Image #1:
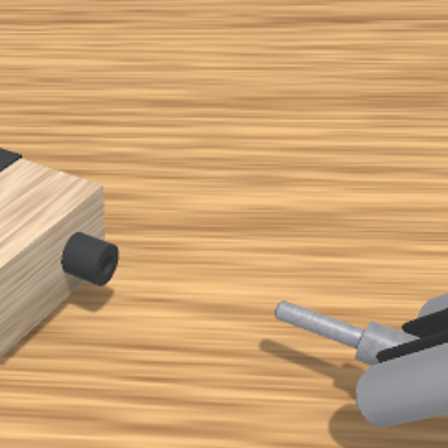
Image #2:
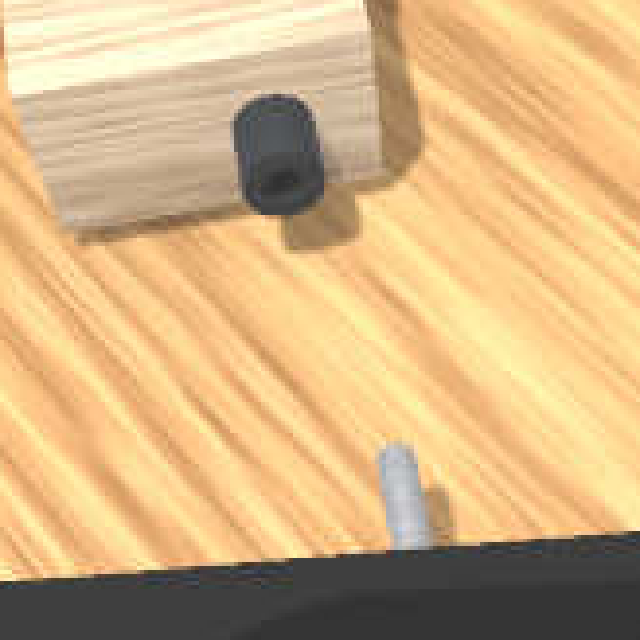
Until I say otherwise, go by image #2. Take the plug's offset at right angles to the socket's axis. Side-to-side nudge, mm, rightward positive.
-6.0 mm

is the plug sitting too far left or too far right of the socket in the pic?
too far right
